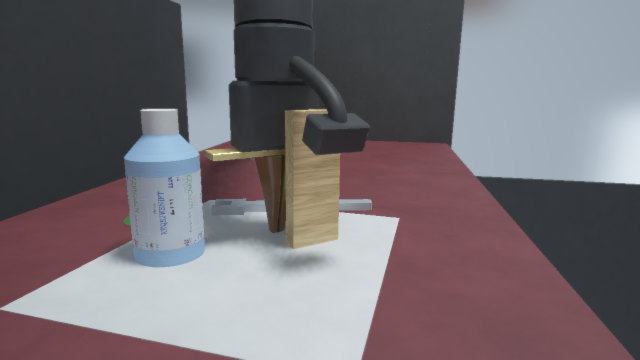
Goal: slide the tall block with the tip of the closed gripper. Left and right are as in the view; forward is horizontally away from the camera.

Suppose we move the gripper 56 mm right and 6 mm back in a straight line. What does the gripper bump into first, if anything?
The tall block
